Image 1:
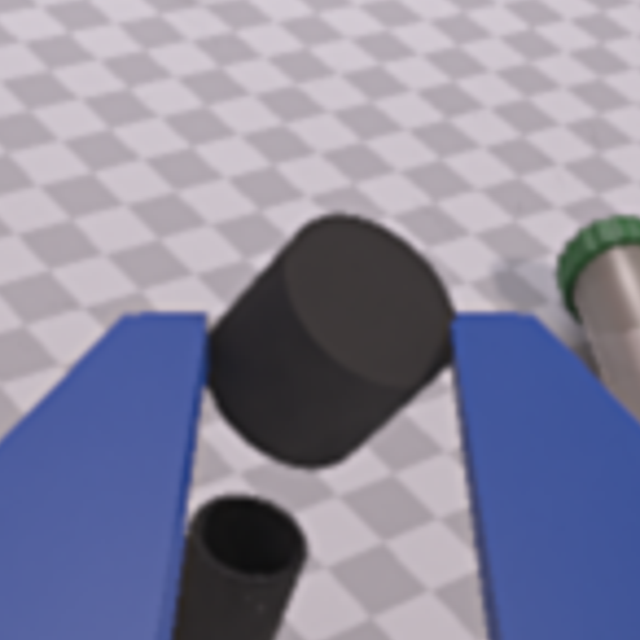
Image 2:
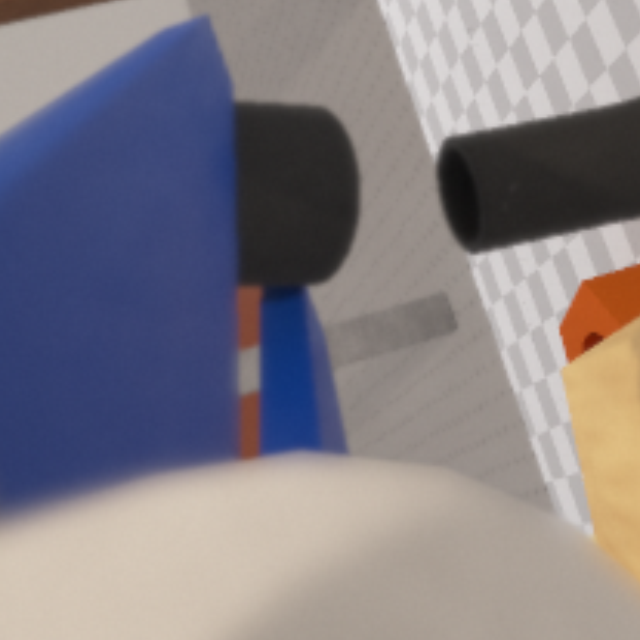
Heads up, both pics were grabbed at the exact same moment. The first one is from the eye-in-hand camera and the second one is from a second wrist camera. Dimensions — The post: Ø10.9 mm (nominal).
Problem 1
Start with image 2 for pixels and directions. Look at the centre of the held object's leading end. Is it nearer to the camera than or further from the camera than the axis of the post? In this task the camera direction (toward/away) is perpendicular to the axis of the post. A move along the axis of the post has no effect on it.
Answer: further
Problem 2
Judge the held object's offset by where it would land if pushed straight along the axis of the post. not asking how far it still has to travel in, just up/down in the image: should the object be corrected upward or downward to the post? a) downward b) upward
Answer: a
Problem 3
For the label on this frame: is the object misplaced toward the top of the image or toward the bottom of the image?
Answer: Top
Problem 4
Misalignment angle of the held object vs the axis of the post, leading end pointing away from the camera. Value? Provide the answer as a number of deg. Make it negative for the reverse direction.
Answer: 16.4
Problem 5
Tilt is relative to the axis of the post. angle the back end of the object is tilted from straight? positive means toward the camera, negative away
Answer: +16.4°
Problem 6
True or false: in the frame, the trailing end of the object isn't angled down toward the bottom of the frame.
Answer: True
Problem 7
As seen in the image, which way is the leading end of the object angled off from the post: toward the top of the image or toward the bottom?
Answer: bottom
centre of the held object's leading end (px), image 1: (285, 387)
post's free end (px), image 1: (249, 537)
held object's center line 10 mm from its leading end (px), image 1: (345, 327)
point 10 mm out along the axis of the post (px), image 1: (277, 459)
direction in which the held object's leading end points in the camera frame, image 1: [-0.51, 0.51, 0.69]
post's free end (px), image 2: (459, 195)
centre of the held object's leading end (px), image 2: (314, 193)
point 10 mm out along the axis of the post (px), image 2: (360, 216)
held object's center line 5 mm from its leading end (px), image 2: (269, 193)
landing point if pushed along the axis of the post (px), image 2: (429, 170)
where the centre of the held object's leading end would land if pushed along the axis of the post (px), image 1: (252, 482)
